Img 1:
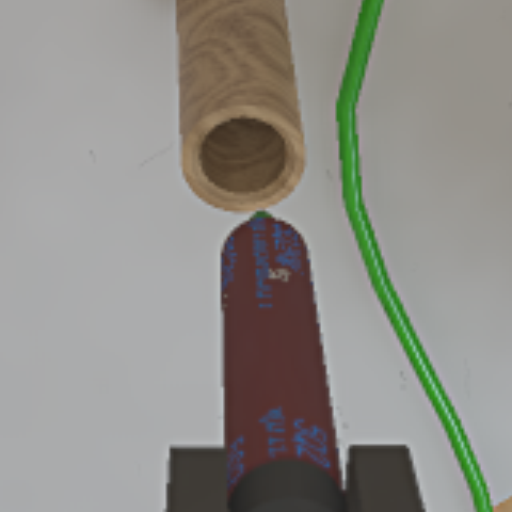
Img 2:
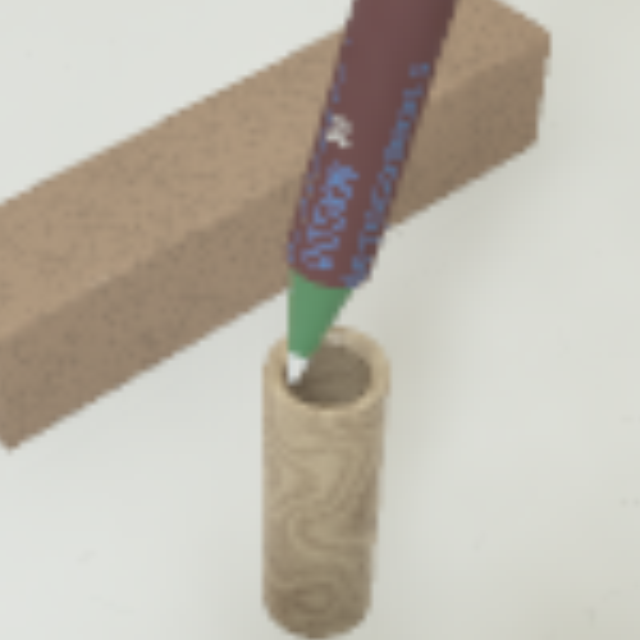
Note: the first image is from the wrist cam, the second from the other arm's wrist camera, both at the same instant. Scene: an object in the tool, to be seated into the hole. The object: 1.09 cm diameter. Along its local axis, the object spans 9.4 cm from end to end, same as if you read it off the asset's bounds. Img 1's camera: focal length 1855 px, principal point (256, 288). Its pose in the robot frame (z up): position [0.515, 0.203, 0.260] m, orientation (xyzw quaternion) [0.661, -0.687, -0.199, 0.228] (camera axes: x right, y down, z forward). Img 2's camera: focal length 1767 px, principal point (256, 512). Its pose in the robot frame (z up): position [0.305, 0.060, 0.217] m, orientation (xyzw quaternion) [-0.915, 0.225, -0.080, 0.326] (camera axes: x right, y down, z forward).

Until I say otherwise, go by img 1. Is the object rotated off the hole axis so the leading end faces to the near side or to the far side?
Far side

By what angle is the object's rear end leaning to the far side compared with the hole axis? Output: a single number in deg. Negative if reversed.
-14

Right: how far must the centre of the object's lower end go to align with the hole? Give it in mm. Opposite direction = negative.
-1.6

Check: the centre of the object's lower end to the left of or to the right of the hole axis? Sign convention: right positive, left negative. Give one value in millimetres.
+1.6

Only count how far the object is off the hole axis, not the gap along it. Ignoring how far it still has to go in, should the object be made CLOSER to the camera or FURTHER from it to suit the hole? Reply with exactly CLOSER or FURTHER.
CLOSER

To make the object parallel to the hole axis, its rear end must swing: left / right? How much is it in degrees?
0°

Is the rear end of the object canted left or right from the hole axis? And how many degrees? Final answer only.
0°
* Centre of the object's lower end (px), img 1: (260, 211)
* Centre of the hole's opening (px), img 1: (243, 159)
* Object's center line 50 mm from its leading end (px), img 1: (273, 358)
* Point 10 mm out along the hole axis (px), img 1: (247, 200)
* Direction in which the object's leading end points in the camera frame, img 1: [-0.03, -0.35, 0.93]
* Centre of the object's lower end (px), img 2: (293, 378)
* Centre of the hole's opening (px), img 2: (327, 369)
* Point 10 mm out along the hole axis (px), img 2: (329, 314)
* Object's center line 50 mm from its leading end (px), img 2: (397, 27)
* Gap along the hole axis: 3.1 mm
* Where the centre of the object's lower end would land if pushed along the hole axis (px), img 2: (292, 395)
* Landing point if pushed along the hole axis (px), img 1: (259, 198)

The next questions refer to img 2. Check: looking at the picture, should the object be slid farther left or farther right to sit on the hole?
Farther right

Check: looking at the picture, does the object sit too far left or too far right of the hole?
Too far left
